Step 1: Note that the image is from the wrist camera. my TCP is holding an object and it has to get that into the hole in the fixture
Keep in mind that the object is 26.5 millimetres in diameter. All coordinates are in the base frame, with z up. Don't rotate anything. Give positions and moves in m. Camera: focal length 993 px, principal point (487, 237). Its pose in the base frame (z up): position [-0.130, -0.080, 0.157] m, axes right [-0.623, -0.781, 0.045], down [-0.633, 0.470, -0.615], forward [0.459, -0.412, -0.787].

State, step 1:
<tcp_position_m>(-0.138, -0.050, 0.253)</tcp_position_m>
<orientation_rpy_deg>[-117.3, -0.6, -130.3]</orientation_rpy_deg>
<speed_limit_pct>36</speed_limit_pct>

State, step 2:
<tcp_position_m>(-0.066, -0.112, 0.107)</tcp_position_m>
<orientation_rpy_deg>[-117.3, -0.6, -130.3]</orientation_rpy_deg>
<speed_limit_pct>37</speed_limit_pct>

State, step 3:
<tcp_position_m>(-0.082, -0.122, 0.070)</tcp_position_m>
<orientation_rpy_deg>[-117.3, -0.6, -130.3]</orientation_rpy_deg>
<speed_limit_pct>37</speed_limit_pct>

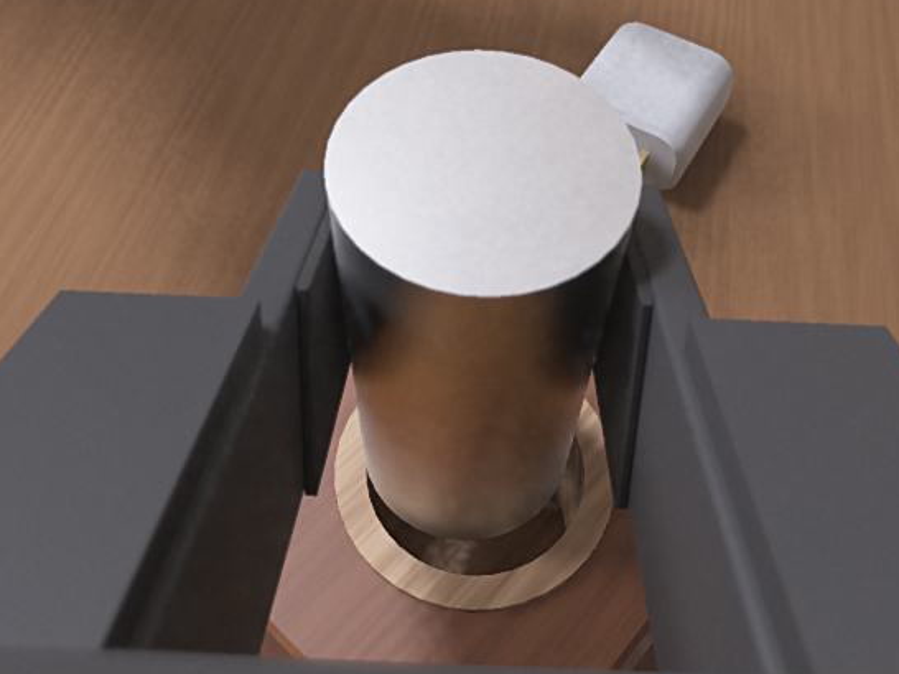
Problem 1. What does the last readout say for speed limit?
37%
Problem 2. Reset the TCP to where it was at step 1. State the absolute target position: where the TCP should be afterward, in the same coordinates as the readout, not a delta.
(-0.138, -0.050, 0.253)
